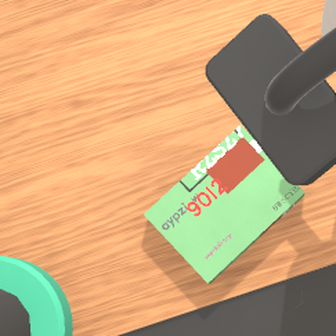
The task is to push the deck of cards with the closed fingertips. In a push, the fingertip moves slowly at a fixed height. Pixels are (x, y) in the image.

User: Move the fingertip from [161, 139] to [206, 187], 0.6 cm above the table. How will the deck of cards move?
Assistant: It slides along with almost no turn.
